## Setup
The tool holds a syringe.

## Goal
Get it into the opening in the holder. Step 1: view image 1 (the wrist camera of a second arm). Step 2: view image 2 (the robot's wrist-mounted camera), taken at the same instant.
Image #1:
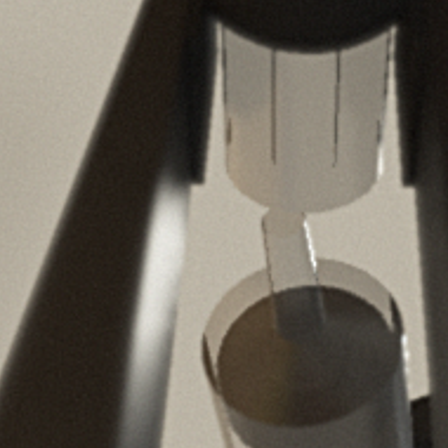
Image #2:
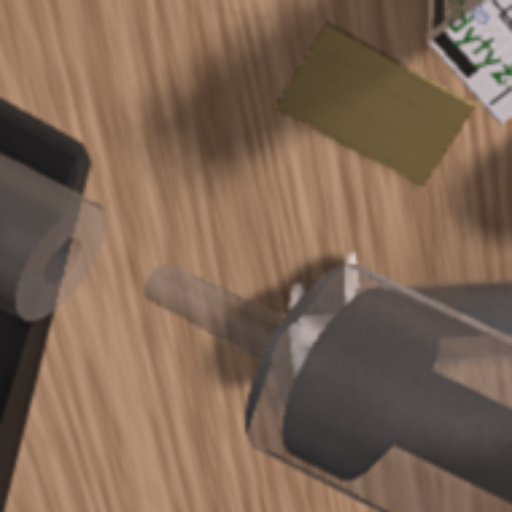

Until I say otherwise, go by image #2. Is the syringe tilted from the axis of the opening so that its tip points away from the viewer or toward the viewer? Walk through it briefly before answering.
If it were straight, the syringe would be seen about 69° from end-on
It's seen about 61° from end-on
Its tail end leans 69 - 61 = 8° toward the viewer, so its tip points away from the viewer
So: away
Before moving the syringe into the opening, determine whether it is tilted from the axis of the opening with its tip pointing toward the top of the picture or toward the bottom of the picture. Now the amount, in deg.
down, 1 degree
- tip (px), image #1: (283, 220)
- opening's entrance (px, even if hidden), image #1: (304, 158)
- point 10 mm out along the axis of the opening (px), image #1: (302, 236)
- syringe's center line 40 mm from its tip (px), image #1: (319, 437)
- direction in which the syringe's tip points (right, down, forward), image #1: [-0.02, -0.70, -0.71]
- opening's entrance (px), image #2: (62, 261)
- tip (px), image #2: (157, 281)
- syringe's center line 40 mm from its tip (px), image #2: (477, 439)
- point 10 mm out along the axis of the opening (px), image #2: (143, 303)
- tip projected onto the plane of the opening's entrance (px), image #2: (78, 240)
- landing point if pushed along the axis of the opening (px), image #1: (283, 144)
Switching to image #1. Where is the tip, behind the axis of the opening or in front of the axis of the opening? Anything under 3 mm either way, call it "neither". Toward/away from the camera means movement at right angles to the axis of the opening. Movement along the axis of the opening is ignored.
neither
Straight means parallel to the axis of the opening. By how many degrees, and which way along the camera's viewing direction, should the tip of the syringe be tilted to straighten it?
5° away from the camera
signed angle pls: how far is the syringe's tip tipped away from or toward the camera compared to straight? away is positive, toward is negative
-5°
